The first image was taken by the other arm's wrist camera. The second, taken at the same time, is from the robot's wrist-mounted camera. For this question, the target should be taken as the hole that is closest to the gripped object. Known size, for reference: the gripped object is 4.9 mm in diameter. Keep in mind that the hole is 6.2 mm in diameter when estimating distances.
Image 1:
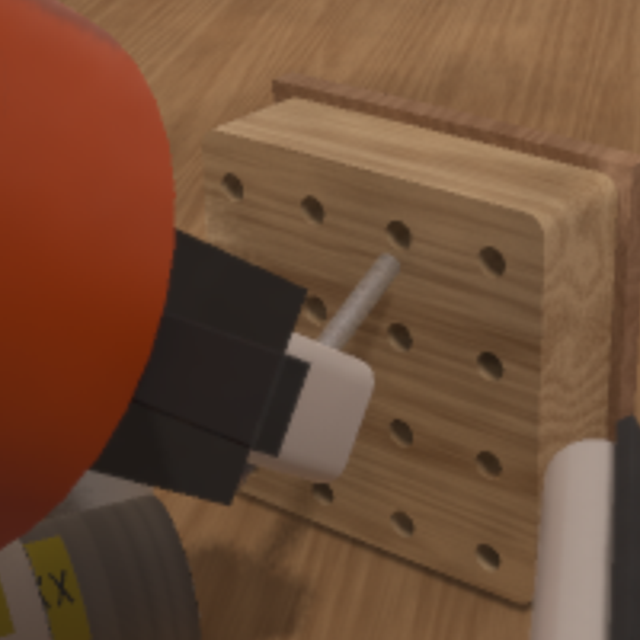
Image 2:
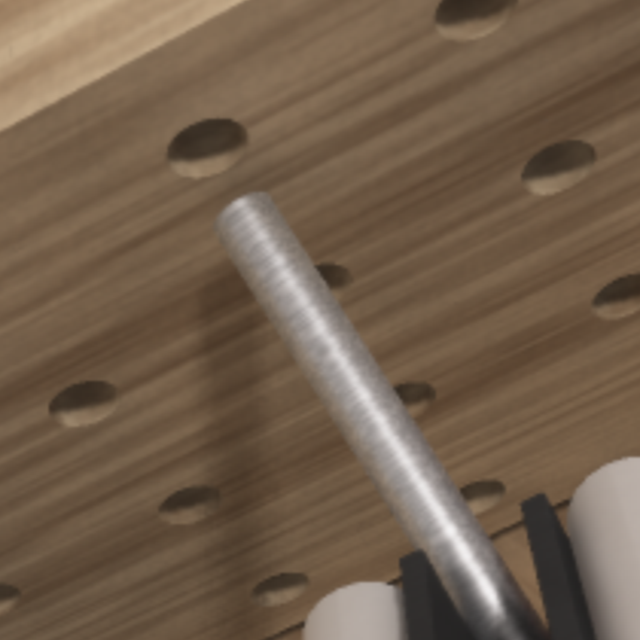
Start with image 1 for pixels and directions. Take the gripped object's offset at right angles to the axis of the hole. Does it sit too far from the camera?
Yes.
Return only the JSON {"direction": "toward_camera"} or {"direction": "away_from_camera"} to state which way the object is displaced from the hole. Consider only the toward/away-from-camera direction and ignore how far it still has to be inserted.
{"direction": "away_from_camera"}
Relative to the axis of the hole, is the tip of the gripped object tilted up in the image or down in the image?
Up
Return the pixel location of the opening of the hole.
(398, 235)
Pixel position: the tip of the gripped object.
(389, 264)
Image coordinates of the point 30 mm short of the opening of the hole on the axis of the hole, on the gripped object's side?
(297, 287)
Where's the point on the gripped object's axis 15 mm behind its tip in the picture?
(352, 312)
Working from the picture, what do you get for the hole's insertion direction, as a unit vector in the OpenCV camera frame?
[0.50, -0.37, 0.78]
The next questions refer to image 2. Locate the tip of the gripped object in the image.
(241, 212)
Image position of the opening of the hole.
(207, 148)
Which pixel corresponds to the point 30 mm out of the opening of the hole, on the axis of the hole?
(324, 483)
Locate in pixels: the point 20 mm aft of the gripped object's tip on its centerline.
(379, 430)
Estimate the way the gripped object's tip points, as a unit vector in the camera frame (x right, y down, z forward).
[-0.50, -0.83, 0.25]
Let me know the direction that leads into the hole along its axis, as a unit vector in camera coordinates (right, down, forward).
[-0.27, -0.84, 0.47]
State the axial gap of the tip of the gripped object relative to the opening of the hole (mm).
3
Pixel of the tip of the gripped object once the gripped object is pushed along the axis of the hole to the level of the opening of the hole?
(231, 186)
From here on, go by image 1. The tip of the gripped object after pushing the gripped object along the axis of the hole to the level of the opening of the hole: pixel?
(397, 259)
